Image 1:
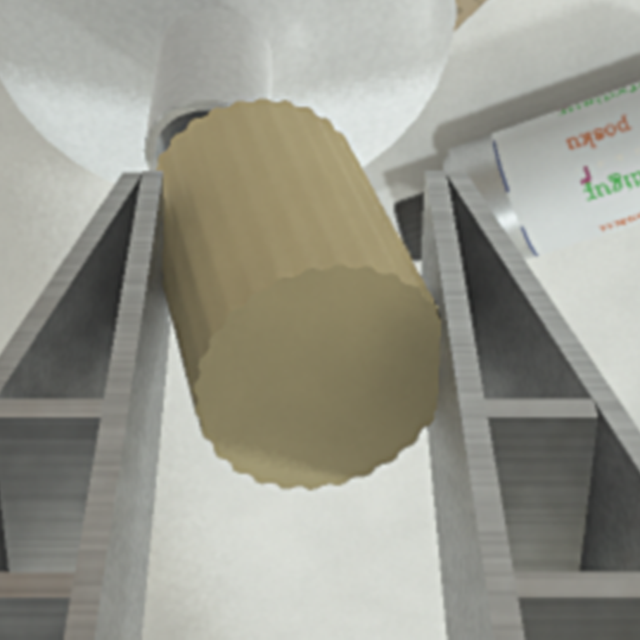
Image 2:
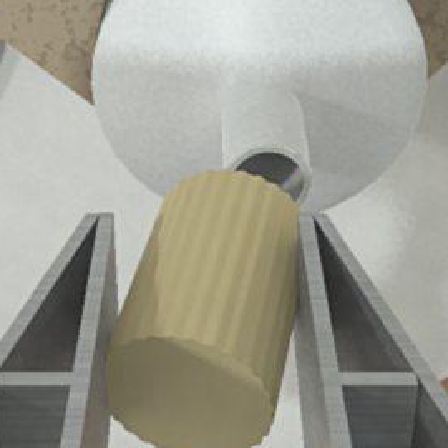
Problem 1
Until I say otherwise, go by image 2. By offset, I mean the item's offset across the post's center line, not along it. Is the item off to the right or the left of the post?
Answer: It's off to the left.
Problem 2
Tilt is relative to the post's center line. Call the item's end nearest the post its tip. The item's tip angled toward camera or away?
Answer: toward
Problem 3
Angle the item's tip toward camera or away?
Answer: away
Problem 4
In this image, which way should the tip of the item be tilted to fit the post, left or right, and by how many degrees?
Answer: Left, 13 degrees
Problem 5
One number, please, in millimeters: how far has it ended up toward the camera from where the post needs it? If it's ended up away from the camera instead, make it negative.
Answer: -1 mm
